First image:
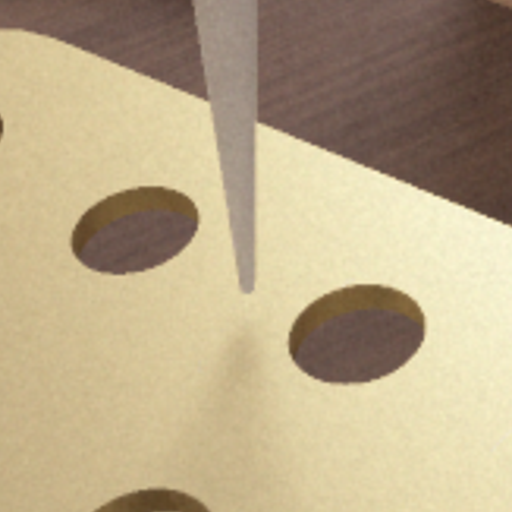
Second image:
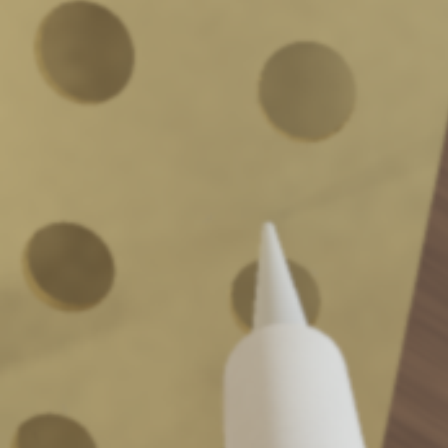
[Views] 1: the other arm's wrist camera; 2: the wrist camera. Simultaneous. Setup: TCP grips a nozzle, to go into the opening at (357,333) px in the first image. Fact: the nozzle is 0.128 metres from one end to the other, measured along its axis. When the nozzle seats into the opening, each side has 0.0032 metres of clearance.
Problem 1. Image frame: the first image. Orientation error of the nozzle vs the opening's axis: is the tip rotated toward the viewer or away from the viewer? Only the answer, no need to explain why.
Toward
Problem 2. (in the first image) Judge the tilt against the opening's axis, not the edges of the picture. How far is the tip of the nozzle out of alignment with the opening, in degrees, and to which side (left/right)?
7 degrees, left
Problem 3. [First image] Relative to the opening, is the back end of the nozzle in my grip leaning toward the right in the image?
Yes
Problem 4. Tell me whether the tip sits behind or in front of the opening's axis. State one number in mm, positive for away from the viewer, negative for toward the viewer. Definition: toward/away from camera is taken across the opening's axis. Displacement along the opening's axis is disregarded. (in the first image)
7.5
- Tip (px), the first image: [247, 288]
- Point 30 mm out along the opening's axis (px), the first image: [308, 103]
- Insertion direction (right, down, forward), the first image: [0.10, 0.78, 0.61]
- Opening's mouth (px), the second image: [274, 301]
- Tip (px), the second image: [267, 227]
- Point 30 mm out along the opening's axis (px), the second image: [259, 372]
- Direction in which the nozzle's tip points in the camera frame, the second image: [-0.10, -0.46, 0.88]
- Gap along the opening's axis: 2.7 mm
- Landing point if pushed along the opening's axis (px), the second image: [269, 222]
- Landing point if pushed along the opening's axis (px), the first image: [252, 307]
